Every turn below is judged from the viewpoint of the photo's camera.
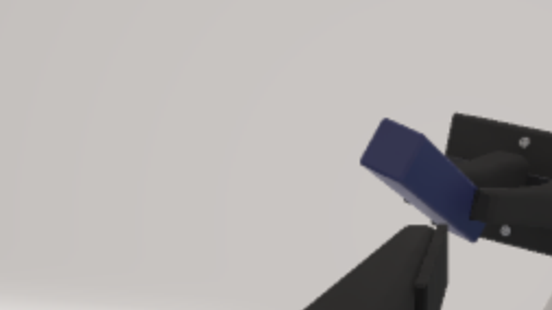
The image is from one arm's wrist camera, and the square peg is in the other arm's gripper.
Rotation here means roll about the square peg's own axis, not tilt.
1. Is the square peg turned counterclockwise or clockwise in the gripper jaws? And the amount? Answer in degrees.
Clockwise, 11 degrees
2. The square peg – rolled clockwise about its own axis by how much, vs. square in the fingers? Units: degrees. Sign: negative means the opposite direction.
11
